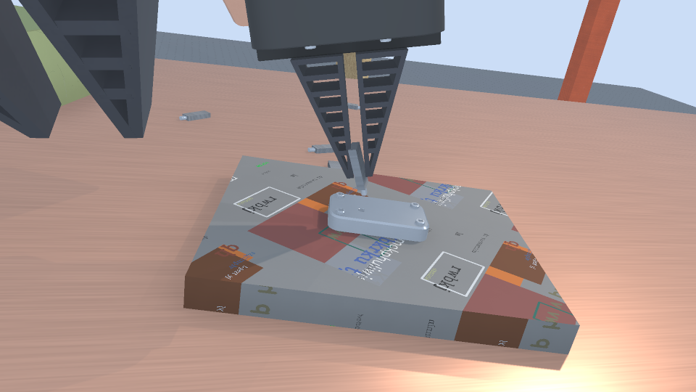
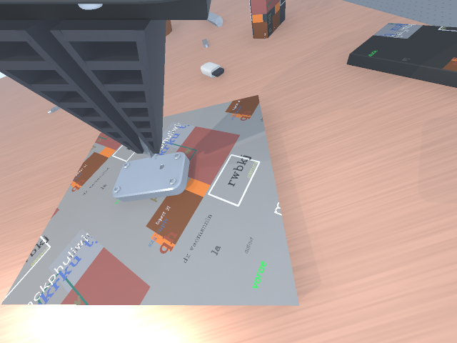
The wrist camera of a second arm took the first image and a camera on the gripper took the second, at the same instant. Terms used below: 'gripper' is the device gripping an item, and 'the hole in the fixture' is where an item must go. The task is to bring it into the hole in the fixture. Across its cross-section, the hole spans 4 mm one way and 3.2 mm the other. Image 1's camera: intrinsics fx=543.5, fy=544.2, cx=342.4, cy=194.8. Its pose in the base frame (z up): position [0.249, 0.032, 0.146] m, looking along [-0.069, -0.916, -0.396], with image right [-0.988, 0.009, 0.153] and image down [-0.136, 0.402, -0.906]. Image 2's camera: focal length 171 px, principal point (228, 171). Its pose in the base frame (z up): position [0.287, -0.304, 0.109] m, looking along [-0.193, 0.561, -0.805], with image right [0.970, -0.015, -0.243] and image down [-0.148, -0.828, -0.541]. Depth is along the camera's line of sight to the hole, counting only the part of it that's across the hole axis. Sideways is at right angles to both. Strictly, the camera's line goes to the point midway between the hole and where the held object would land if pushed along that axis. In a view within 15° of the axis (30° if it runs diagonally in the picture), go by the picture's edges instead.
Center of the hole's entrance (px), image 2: (161, 166)
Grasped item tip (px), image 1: (364, 193)
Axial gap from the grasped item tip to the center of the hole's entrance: 9.5 mm
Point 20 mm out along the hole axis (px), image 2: (143, 148)
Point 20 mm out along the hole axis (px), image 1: (368, 175)

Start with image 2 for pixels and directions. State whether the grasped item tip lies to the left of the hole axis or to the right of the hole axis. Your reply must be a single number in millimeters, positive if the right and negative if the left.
-0.1
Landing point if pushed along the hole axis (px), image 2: (161, 166)
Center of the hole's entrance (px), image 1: (361, 210)
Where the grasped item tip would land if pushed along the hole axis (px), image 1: (361, 210)
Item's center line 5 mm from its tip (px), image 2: (151, 153)

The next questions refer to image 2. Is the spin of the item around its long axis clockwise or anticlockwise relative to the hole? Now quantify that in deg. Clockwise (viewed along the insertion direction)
Hard to tell from this view: somewhere between 42° clockwise and 1° anticlockwise. A closer look or another angle would help.
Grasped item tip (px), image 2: (153, 158)
